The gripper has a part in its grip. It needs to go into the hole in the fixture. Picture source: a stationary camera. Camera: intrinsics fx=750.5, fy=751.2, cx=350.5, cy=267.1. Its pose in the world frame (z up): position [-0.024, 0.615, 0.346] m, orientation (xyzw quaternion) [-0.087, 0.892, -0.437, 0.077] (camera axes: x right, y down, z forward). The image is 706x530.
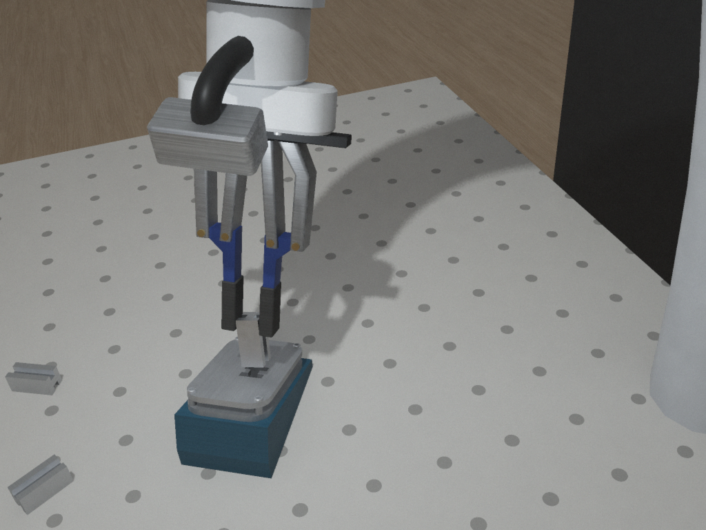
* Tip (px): (256, 362)
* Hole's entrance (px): (254, 371)
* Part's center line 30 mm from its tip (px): (250, 317)
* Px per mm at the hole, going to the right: 1.6
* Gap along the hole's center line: 7.0 mm
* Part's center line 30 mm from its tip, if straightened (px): (255, 318)

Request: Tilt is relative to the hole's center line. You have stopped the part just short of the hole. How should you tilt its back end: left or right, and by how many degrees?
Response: Right, 5°

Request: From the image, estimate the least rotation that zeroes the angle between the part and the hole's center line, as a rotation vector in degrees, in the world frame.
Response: [-1, -5, -2]

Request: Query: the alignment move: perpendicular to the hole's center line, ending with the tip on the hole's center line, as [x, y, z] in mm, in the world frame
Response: [2.0, -0.6, -0.2]

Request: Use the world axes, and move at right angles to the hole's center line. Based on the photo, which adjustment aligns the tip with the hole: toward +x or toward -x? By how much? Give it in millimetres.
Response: +x, 2.0 mm

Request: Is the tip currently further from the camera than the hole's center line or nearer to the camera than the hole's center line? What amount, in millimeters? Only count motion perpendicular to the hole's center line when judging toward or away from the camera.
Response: Nearer, 1.3 mm

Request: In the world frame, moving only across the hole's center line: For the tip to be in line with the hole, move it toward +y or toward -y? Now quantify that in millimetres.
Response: -y, 0.6 mm
